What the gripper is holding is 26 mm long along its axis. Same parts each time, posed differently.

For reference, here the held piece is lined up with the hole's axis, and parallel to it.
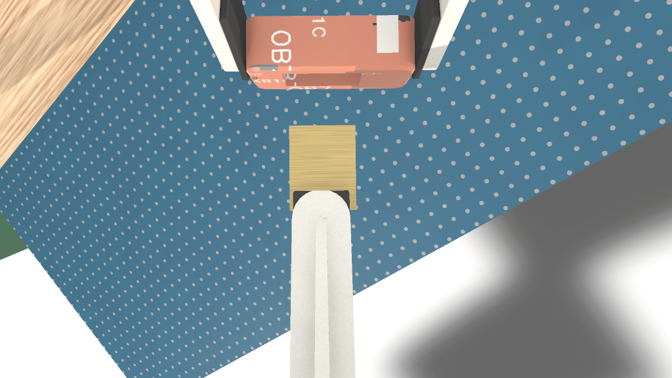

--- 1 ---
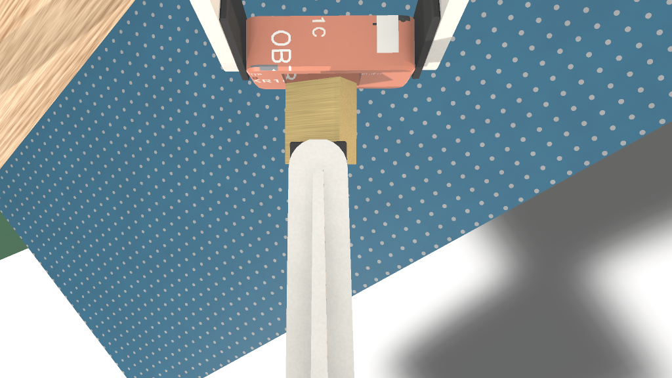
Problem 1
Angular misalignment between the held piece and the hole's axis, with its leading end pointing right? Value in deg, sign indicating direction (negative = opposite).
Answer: 1

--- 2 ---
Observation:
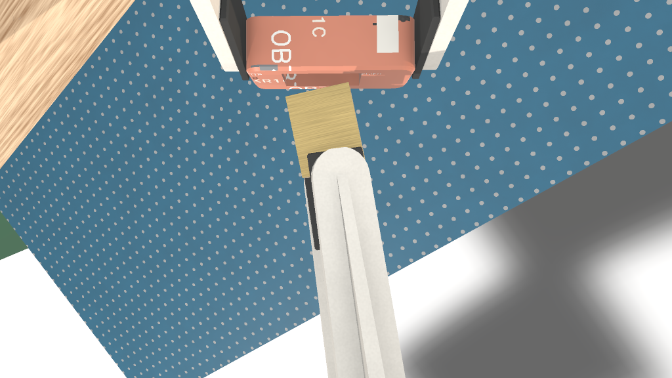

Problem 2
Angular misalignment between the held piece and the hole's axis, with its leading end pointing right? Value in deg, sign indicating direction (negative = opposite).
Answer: -11

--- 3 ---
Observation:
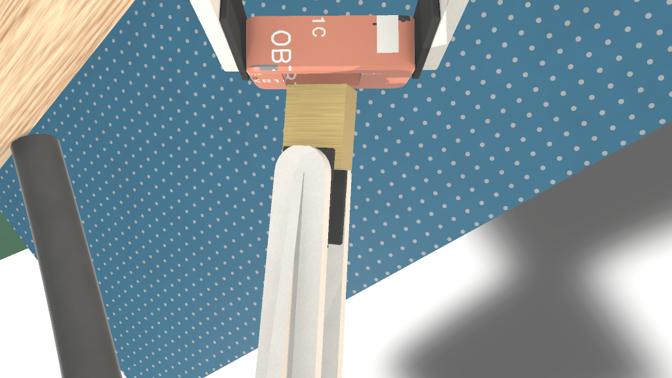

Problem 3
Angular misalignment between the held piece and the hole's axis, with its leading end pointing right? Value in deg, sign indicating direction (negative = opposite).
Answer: 5

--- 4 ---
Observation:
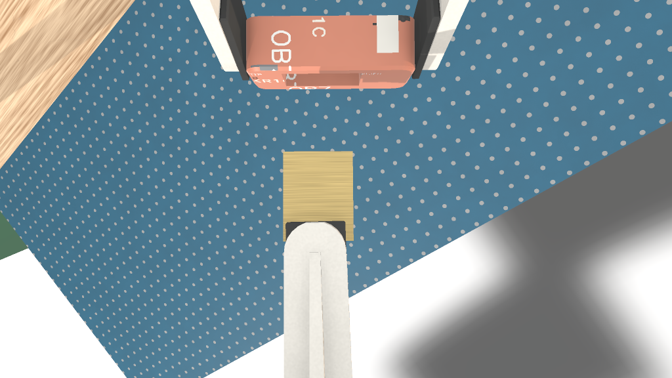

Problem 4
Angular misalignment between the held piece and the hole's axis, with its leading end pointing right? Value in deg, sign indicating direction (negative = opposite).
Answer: 0

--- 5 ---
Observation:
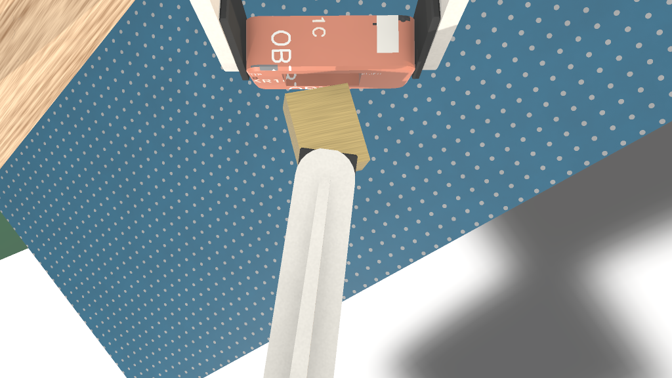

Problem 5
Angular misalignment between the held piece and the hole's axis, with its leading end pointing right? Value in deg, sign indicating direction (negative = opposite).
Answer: -14

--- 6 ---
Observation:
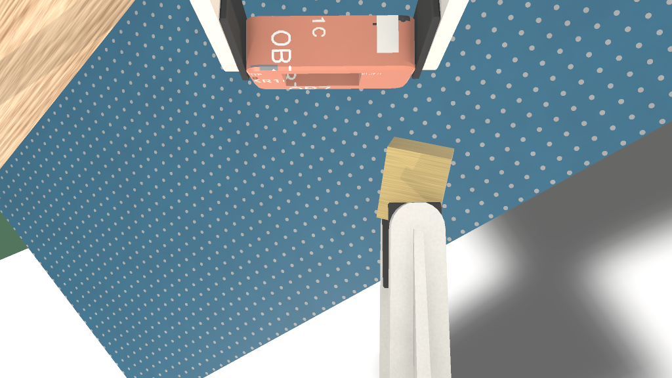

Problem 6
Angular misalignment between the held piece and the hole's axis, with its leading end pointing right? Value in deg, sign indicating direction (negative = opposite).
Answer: 8

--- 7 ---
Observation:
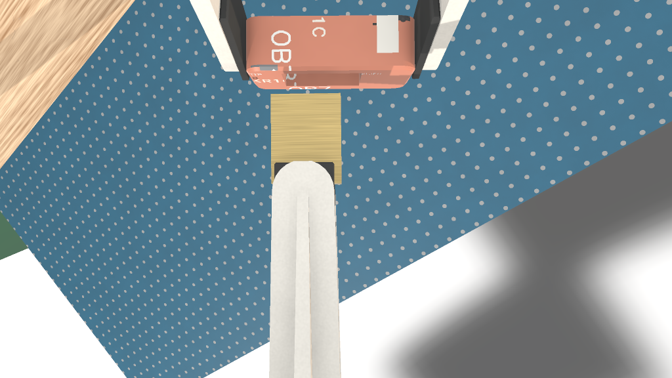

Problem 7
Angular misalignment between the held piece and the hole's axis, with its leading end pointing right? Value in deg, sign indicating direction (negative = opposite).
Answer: 0
